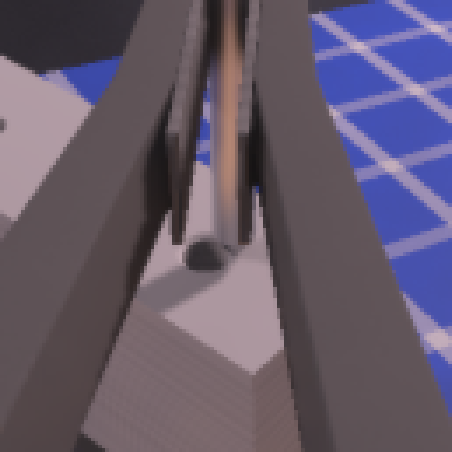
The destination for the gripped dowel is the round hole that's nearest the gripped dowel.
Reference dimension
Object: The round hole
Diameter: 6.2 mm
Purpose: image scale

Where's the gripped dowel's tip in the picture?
(235, 253)

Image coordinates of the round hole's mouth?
(206, 251)

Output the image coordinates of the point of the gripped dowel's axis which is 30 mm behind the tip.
(231, 47)

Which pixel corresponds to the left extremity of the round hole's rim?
(182, 253)

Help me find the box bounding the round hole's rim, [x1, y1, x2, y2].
[182, 235, 230, 268]

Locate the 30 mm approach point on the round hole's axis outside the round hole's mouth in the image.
(199, 44)

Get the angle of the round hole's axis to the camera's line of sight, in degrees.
51 degrees

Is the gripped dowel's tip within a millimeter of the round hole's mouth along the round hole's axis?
Yes

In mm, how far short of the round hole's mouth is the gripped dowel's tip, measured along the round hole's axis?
0 mm

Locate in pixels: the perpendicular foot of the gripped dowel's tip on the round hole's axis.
(206, 250)

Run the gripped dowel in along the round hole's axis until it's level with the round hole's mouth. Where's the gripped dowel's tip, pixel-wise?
(235, 254)

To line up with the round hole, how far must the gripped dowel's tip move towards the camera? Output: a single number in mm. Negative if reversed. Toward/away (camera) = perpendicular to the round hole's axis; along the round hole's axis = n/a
-1

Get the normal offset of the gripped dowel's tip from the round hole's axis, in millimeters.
4 mm
